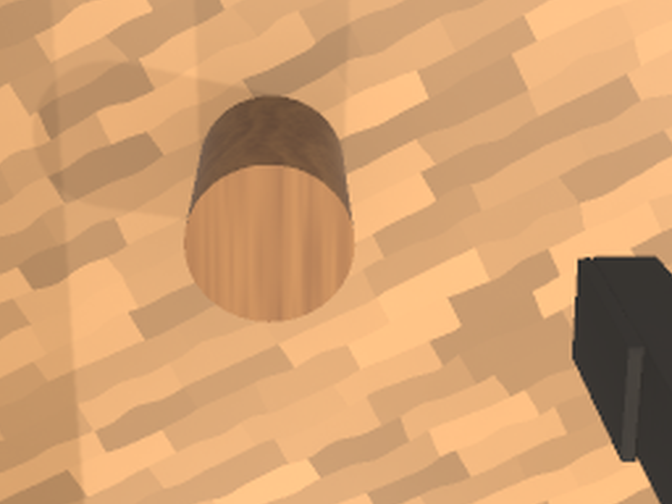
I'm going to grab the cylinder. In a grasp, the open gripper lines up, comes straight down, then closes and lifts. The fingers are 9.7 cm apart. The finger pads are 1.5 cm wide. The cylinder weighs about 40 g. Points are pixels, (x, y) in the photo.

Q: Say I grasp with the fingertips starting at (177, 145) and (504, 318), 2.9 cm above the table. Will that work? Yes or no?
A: Yes
